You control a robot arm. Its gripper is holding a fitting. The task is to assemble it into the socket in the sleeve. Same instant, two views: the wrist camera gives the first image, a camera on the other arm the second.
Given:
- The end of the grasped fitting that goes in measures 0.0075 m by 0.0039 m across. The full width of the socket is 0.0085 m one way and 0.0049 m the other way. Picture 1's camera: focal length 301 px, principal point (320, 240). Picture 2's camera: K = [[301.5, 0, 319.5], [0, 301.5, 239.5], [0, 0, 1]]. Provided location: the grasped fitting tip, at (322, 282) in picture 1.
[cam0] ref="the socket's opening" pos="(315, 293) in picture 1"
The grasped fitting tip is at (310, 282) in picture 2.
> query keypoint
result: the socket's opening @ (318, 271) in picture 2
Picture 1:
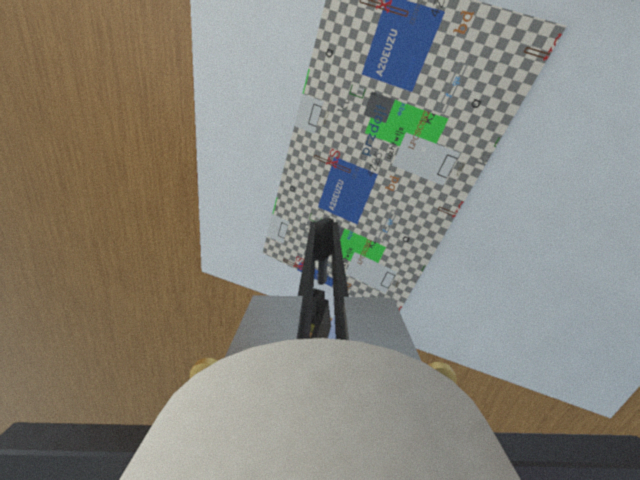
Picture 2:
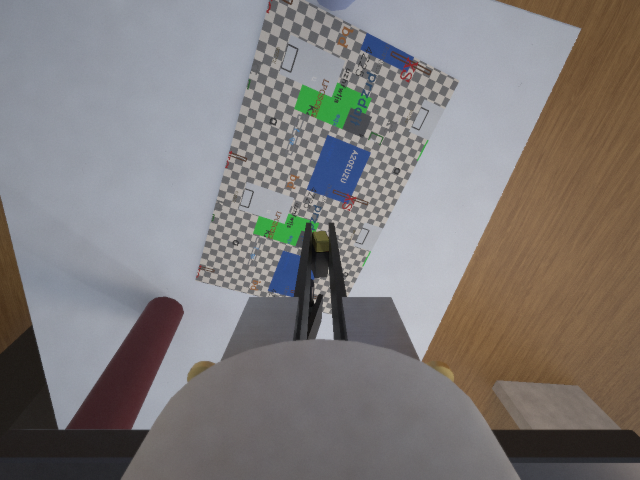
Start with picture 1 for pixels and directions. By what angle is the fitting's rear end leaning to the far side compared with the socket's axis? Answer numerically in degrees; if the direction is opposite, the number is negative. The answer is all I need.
1
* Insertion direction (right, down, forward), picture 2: [0.05, -0.85, -0.52]
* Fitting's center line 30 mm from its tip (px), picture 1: (324, 232)
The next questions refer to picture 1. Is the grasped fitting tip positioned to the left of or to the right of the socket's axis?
Right
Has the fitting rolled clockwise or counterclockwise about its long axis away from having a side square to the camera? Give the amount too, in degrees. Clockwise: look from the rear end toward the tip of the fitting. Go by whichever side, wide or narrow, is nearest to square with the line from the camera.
Unclear from this view: probably between 30° clockwise and 6° counterclockwise. A closer look or another angle would help.
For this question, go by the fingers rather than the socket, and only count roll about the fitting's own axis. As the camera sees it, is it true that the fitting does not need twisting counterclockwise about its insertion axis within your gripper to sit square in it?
No
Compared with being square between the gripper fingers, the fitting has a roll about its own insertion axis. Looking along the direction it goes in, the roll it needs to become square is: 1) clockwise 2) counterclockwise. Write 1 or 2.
2
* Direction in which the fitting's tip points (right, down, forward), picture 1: [-0.04, 0.95, 0.30]
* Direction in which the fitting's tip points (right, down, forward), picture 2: [0.07, -0.84, -0.53]
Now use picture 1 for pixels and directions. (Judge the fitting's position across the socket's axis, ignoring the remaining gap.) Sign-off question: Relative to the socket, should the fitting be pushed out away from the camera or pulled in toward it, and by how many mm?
Out away from the camera, 1.8 mm
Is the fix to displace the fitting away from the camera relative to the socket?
Yes
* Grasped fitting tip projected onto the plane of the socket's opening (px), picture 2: (311, 271)
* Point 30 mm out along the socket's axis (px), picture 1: (315, 245)
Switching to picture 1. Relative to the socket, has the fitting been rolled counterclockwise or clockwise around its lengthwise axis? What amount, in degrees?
Hard to tell from this view: somewhere between 12° clockwise and 17° counterclockwise. I'd look again from closer, or from another side.
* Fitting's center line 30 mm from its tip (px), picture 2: (308, 318)
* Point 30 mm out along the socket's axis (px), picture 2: (316, 309)
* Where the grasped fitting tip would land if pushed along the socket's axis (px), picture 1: (321, 294)
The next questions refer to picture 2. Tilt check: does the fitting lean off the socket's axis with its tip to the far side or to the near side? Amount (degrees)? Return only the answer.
Near side, 1°
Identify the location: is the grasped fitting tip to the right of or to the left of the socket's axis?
Left
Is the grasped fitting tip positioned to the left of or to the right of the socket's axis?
Left
